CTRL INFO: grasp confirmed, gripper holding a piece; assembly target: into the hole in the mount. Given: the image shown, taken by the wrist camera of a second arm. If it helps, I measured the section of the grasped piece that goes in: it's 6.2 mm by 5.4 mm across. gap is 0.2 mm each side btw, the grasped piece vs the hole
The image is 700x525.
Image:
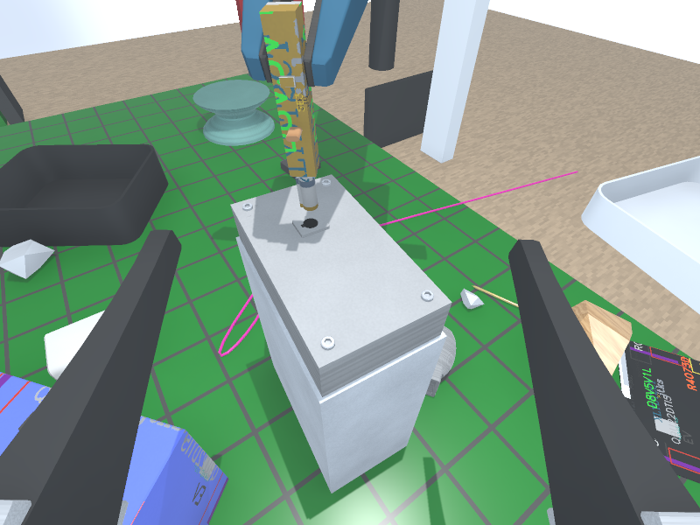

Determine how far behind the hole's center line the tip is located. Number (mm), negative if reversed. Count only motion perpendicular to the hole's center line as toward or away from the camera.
-2.6

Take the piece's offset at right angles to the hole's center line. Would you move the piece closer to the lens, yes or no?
No

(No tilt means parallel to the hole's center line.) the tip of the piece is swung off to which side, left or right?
right

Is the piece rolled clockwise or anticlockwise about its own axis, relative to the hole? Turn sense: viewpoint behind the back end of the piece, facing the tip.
Clockwise

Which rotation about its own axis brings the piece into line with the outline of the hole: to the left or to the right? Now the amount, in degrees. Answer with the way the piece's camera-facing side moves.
34° right
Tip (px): [310, 206]
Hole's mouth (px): [310, 223]
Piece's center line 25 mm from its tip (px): [301, 141]
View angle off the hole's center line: 50°
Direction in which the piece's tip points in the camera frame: [0.04, 0.68, 0.73]
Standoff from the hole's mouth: 9.9 mm
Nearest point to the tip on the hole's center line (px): [308, 202]
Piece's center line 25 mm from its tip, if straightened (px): [305, 140]
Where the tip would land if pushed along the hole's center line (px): [312, 227]
